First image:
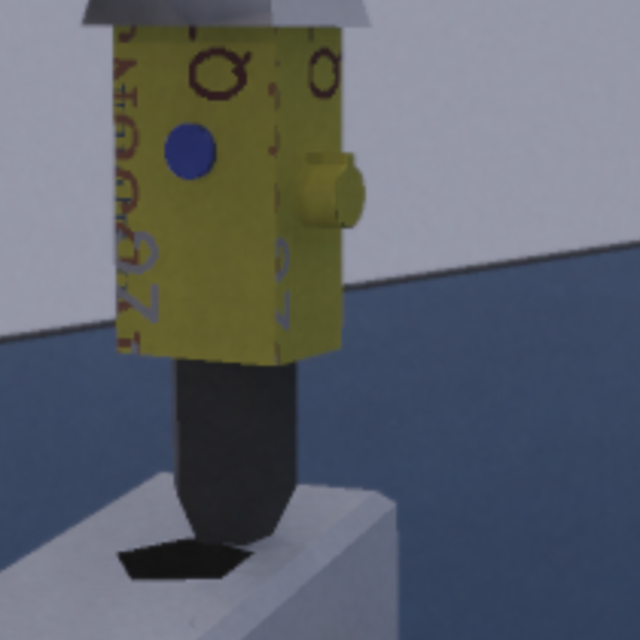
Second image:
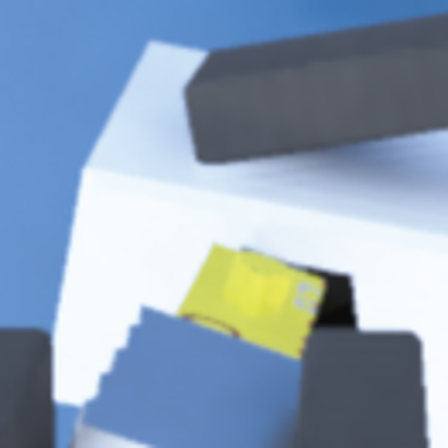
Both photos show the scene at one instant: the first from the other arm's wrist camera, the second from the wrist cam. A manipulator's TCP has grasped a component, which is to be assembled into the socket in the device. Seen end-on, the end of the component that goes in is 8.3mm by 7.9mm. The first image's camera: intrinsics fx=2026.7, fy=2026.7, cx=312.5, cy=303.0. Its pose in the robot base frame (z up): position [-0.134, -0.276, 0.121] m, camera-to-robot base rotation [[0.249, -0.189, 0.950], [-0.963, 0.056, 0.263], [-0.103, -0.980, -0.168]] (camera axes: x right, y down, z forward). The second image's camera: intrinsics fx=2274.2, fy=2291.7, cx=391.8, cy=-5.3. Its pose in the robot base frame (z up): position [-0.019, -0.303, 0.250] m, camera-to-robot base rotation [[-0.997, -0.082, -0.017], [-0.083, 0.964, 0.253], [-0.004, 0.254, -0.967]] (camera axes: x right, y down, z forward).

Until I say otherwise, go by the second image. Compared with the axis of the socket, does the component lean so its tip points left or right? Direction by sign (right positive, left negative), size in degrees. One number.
4
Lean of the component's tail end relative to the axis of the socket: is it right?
no
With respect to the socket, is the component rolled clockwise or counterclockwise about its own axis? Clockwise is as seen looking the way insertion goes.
clockwise
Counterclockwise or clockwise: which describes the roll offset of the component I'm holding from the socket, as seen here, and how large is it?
Clockwise, 8°.
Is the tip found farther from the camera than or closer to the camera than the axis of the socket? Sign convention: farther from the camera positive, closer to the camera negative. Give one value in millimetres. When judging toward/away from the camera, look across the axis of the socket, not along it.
-1.9
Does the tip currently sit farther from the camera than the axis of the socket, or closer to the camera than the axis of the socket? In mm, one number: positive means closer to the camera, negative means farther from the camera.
1.9
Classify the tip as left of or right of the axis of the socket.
left
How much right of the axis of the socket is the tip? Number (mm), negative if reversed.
-3.7
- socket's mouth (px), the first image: (182, 560)
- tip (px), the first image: (230, 535)
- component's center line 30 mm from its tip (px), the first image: (228, 68)
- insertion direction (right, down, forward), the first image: [0.02, 0.98, 0.19]
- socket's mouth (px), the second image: (308, 314)
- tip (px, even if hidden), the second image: (264, 286)
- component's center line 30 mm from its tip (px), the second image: (207, 420)
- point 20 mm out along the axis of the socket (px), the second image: (299, 403)
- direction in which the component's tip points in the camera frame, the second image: [0.07, -0.16, 0.98]
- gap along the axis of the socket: 0.6 mm
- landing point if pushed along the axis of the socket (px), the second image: (264, 284)
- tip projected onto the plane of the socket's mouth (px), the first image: (230, 544)
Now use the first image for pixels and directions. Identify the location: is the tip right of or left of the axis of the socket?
right
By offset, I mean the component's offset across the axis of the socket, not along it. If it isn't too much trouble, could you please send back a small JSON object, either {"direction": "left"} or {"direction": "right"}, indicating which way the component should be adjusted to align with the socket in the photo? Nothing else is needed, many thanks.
{"direction": "left"}
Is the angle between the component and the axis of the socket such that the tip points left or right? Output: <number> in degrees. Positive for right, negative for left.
-2
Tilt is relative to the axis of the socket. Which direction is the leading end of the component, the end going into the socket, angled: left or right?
left
